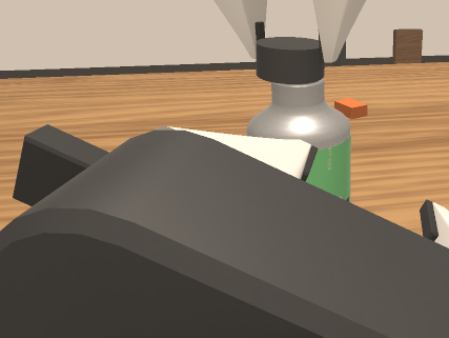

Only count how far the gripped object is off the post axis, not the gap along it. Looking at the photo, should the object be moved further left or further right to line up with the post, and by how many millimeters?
Further right, 3.2 mm
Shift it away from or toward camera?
Away
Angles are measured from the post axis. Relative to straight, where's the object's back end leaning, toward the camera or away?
It's leaning toward the camera.
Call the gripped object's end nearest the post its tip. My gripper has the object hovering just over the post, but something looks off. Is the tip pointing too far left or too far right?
Too far left.
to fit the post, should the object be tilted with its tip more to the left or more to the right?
right
